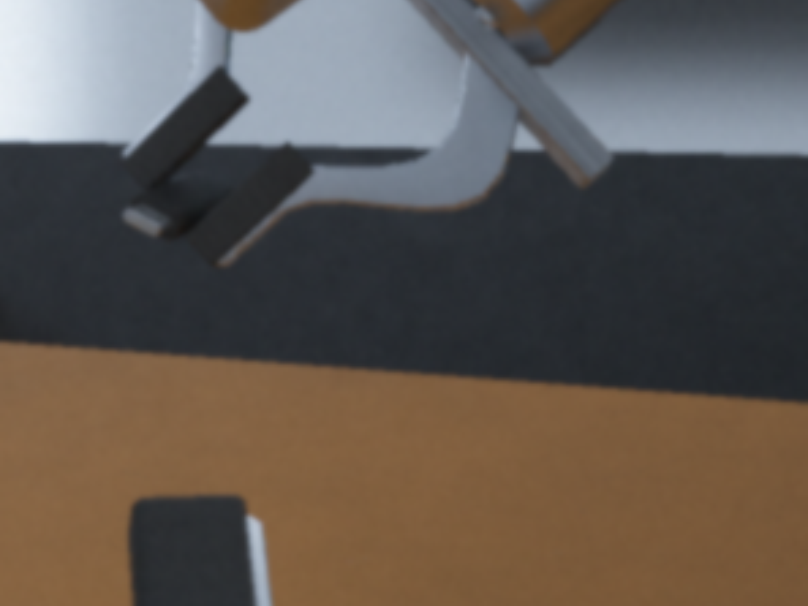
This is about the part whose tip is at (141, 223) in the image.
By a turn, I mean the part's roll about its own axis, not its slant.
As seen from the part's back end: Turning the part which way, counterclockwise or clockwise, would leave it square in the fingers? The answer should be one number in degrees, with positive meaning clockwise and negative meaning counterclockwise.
-19.7
